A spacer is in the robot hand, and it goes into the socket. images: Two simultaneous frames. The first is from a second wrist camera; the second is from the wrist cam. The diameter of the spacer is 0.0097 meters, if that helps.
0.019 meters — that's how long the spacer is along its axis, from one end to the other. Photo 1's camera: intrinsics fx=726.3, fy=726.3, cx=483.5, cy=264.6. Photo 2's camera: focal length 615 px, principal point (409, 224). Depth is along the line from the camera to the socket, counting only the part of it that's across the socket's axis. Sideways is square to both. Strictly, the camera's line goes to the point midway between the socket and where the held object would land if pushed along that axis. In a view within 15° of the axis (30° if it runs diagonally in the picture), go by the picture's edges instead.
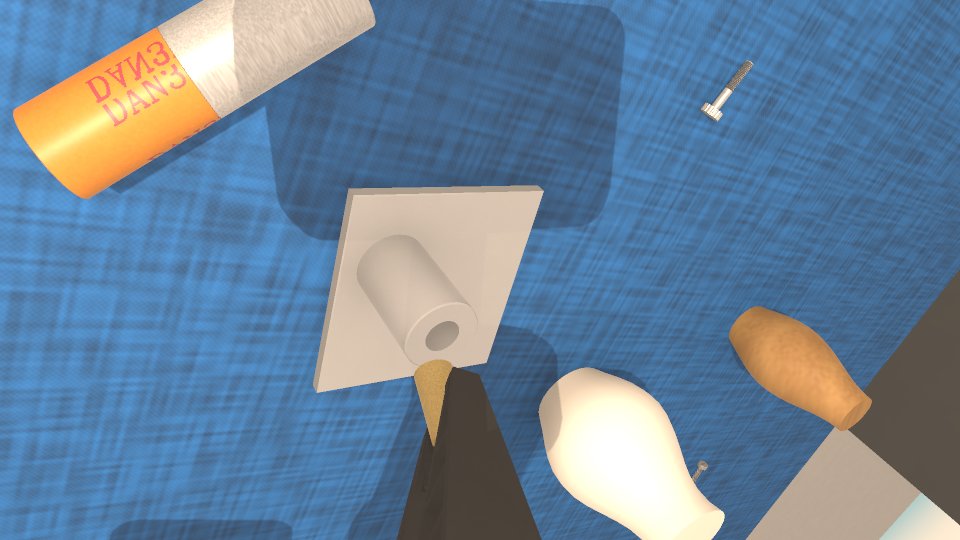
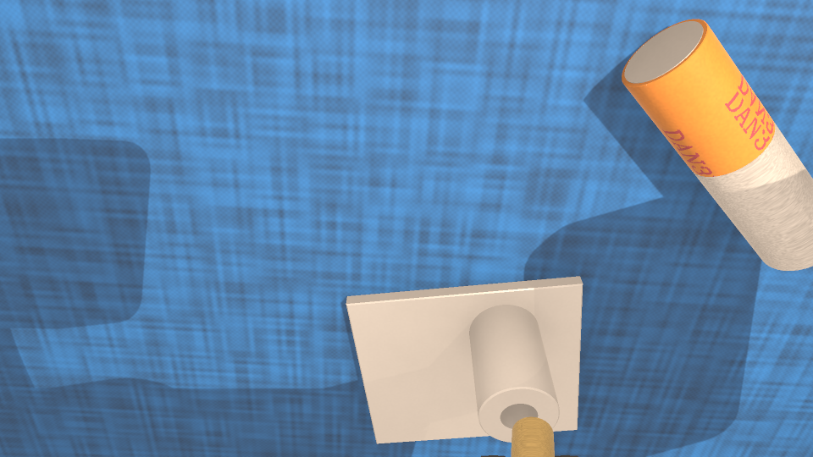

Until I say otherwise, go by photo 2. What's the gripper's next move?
Tilt the spacer's back end 7° right and 12° to the far side, pivoting on its tip. Move the spacer 2.6 mm left and 10.0 mm to the far side. Then slide it straight in.
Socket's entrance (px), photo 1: (442, 336)
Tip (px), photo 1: (433, 372)
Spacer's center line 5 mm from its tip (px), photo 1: (438, 388)
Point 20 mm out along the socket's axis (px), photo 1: (479, 386)
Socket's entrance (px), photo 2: (519, 416)
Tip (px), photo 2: (532, 433)
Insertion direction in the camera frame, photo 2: [0.01, -0.53, 0.85]
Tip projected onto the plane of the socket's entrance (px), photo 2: (523, 389)
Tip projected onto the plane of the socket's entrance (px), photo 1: (409, 336)
